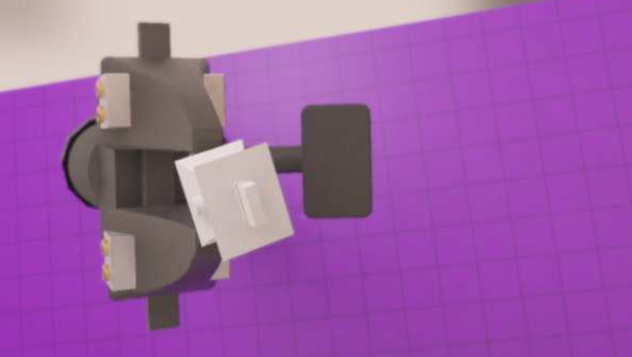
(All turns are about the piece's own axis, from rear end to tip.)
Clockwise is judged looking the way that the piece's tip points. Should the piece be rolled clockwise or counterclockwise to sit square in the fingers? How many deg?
Counterclockwise, 16°
